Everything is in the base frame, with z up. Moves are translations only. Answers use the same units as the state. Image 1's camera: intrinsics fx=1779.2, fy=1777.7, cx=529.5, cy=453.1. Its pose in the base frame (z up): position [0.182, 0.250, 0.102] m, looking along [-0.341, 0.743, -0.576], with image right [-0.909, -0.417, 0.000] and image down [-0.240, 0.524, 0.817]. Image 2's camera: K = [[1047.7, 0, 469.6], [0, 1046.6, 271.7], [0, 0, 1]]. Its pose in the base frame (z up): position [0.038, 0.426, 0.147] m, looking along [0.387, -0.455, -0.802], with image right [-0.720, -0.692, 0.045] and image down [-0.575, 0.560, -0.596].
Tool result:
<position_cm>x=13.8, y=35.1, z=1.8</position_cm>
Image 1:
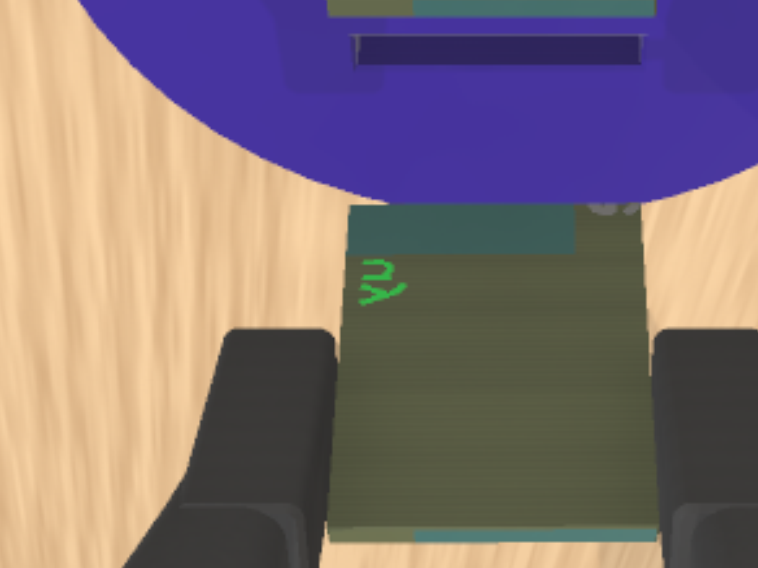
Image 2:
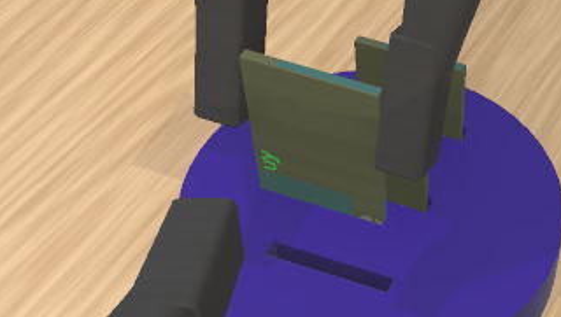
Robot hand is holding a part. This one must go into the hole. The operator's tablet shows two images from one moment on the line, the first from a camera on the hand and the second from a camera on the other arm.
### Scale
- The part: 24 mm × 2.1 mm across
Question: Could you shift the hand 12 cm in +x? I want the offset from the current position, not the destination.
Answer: x=12.0, y=0.0, z=0.0
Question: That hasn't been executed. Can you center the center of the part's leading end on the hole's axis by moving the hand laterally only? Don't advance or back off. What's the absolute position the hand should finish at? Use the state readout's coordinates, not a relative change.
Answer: x=13.8, y=35.1, z=1.8
